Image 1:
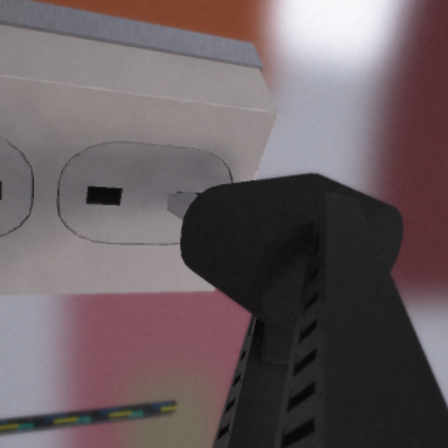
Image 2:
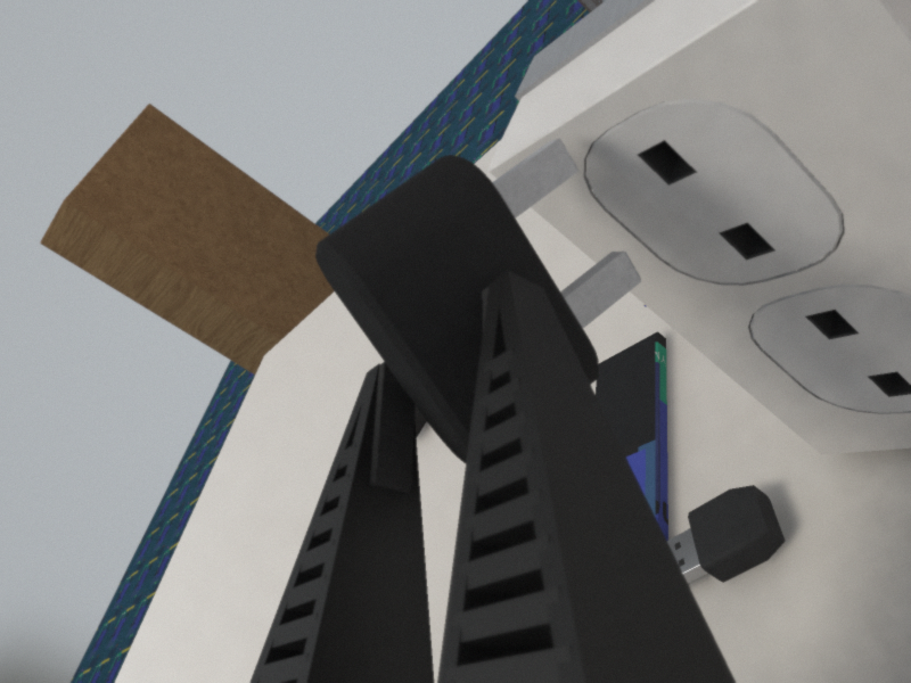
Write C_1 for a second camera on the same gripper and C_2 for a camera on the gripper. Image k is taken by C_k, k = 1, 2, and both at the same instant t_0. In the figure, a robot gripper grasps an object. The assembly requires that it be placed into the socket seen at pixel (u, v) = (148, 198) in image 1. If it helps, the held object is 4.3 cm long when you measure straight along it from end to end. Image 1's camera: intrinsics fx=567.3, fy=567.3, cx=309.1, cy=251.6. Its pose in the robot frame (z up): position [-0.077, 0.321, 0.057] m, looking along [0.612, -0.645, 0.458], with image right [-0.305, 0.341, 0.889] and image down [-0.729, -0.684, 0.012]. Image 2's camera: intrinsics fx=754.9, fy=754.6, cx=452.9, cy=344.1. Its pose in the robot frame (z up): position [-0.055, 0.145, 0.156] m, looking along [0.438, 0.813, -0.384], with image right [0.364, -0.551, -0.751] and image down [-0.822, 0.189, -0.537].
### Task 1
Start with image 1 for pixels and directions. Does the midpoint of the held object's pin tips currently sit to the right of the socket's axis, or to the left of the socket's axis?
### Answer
right
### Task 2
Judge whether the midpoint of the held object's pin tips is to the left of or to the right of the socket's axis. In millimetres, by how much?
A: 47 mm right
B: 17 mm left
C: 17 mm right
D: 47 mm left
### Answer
C
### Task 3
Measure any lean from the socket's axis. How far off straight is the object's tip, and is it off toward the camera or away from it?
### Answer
13°, away from the camera
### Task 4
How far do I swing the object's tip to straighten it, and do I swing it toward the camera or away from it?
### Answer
13°, toward the camera
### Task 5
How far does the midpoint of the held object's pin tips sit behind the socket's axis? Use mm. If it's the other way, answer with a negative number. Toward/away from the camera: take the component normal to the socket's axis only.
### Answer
-4
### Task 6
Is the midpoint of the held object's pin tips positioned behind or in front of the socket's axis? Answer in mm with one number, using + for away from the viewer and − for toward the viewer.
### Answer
-4
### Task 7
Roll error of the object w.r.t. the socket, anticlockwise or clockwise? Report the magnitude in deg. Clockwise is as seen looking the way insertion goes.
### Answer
0°
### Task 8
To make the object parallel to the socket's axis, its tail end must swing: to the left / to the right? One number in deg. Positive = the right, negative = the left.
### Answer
-27
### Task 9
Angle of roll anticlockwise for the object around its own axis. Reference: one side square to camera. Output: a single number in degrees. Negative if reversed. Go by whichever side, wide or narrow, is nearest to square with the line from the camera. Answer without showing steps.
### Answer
+30
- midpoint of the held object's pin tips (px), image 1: (215, 194)
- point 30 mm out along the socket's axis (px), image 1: (166, 286)
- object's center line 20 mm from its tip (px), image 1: (267, 223)
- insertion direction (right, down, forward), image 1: [-0.31, -0.73, 0.61]
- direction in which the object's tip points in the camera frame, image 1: [-0.69, -0.39, 0.60]
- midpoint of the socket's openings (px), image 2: (708, 203)
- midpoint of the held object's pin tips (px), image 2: (597, 211)
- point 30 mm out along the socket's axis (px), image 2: (665, 348)
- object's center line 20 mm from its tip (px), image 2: (508, 279)
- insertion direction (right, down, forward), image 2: [0.36, -0.82, 0.44]
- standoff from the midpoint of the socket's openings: 9 mm
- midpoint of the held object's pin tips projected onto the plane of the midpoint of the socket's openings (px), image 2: (611, 175)
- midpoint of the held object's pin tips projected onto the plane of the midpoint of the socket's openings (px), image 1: (209, 172)
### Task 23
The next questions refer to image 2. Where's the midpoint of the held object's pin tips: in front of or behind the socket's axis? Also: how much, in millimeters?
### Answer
0 mm
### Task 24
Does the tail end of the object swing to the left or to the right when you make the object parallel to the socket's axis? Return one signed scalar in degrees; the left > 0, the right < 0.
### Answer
-29
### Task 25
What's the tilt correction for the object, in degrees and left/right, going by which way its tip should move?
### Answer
29° left
